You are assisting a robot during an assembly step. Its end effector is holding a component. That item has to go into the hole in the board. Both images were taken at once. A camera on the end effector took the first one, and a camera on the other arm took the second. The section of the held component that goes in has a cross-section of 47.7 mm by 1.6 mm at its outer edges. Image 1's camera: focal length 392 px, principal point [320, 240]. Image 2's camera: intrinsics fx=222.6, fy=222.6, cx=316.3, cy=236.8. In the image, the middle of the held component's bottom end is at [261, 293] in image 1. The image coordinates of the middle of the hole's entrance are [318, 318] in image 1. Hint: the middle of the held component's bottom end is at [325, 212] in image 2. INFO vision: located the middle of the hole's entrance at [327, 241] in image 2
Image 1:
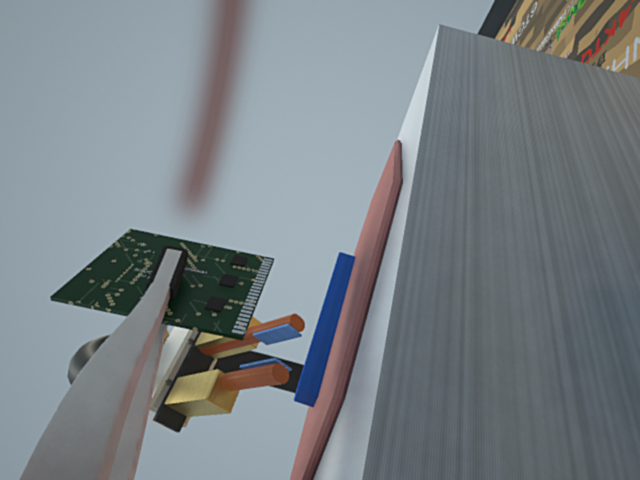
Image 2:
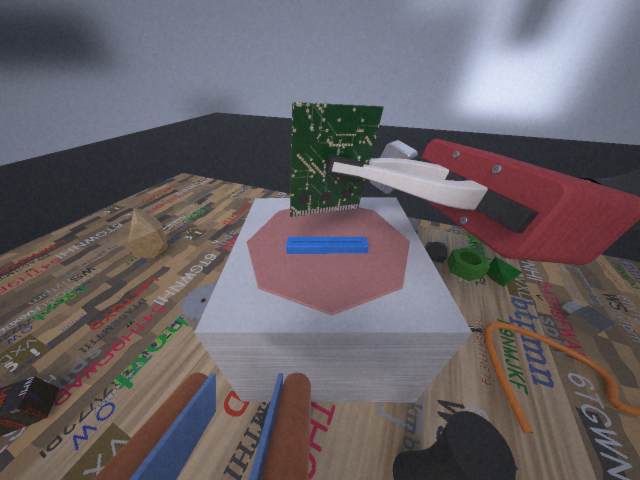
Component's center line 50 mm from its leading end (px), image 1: [126, 265]
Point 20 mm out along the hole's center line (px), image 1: [266, 302]
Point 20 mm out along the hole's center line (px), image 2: [327, 217]
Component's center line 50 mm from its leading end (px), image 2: [337, 130]
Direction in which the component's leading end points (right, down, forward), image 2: [-0.09, 0.76, 0.64]
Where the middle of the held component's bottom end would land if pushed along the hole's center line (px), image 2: [325, 238]
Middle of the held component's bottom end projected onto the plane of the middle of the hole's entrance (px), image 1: [320, 312]
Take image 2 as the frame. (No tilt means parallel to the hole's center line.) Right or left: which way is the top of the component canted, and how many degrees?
Right, 6 degrees
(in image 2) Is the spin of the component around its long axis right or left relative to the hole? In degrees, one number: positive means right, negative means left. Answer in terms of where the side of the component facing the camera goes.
20
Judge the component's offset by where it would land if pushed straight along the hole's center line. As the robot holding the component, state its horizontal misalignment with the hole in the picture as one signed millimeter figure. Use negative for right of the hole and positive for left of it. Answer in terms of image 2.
+1.3 mm
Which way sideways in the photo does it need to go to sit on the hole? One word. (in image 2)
right
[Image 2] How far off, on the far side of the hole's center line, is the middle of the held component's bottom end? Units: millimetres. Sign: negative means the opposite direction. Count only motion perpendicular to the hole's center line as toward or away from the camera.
2.3
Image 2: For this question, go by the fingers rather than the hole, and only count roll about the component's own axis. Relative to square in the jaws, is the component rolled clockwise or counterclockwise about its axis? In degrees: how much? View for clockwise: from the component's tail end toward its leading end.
Counterclockwise, 11°
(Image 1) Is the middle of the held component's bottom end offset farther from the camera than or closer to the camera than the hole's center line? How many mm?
Closer, 1.5 mm
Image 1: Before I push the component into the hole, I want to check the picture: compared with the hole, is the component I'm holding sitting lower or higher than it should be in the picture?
higher
